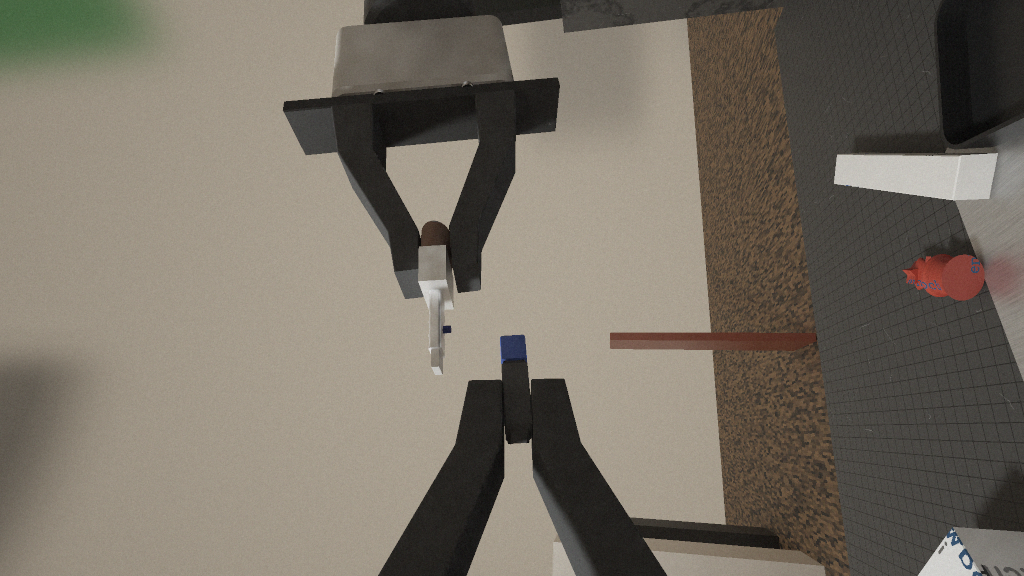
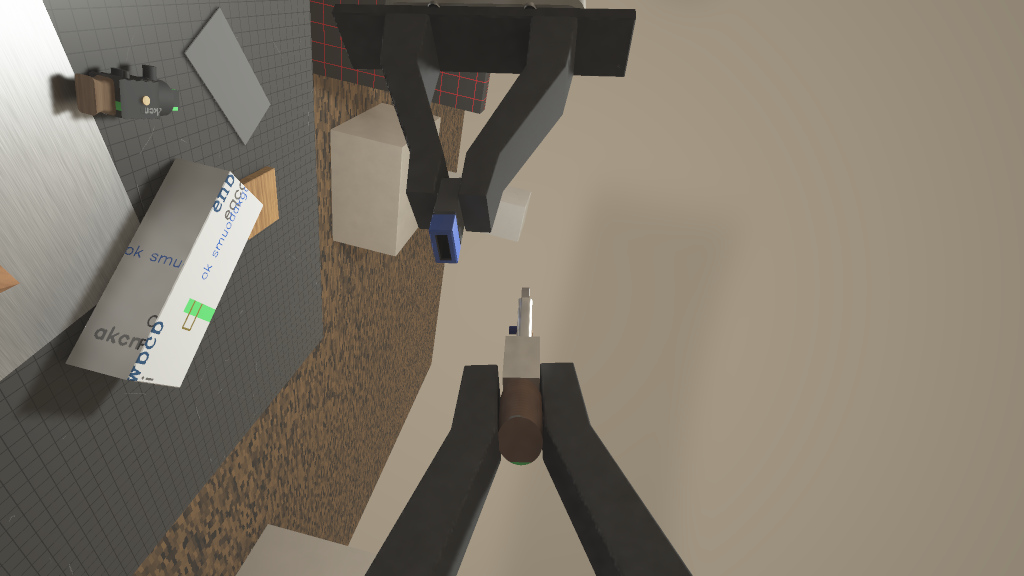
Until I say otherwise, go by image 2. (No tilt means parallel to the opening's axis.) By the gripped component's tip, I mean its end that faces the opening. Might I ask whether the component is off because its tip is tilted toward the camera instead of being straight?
No

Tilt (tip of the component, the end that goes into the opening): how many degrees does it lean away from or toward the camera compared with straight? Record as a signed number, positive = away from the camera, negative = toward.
6°

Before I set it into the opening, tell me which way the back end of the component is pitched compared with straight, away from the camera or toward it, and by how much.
Toward the camera by 6°

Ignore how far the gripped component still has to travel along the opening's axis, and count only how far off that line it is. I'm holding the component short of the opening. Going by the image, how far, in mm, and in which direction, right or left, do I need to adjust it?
25 mm, left

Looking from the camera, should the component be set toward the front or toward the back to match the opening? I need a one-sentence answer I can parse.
It should be set toward the front.

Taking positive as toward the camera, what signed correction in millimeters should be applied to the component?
+14 mm
